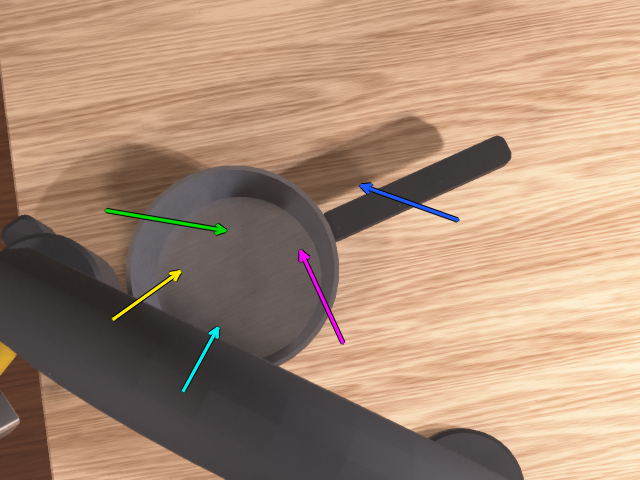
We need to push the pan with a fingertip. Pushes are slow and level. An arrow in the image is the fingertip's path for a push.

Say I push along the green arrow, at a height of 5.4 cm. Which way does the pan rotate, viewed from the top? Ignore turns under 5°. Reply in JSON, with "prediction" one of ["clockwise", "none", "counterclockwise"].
{"prediction": "clockwise"}
